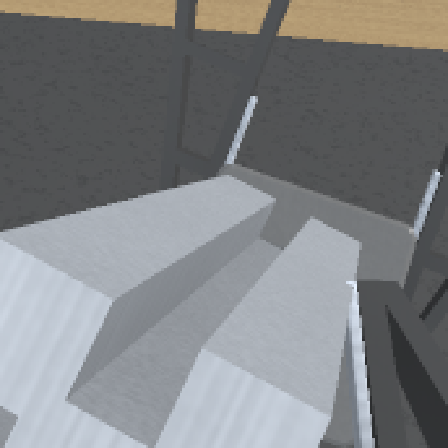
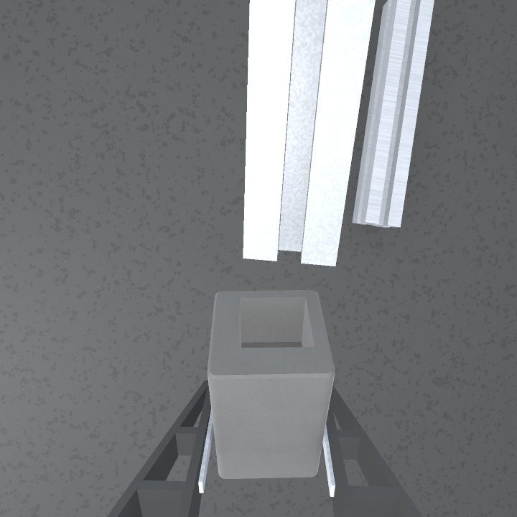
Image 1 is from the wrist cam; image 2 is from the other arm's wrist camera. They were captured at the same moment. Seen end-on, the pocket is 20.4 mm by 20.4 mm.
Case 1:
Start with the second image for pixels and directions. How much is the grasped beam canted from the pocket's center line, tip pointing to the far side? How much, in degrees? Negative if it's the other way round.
-8

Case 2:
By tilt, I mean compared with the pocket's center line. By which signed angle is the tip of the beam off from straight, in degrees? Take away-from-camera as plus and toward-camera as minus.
-8°

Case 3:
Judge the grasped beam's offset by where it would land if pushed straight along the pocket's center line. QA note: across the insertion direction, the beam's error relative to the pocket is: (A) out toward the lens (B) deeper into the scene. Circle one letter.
A

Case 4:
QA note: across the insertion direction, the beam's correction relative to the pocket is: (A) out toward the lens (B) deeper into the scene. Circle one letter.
B
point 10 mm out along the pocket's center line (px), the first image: x=270, y=314

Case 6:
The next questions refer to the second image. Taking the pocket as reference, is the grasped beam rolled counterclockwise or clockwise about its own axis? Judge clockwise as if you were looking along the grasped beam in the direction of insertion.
clockwise

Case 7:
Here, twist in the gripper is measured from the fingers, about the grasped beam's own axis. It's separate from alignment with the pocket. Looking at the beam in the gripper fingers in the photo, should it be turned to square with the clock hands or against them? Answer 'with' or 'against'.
against

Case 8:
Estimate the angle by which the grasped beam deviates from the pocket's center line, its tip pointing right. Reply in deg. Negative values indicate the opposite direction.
-2

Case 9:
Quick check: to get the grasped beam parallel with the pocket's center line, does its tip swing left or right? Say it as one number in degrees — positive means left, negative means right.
-2
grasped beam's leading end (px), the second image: x=290, y=242
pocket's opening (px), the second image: x=274, y=320
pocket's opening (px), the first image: x=269, y=314
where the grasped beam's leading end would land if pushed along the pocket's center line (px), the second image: x=285, y=330
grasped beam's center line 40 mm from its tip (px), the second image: x=306, y=53
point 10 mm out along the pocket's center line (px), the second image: x=275, y=294
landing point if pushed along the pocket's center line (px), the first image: x=260, y=282
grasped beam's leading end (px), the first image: x=261, y=277
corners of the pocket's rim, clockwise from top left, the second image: x=240, y=297, x=305, y=296, x=314, y=346, x=238, y=348

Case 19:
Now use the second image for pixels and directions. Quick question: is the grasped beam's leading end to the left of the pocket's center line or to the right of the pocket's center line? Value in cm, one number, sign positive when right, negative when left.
0.3

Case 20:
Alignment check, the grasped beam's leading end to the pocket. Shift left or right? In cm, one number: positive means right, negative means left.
-0.3
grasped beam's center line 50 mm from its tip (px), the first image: x=222, y=324
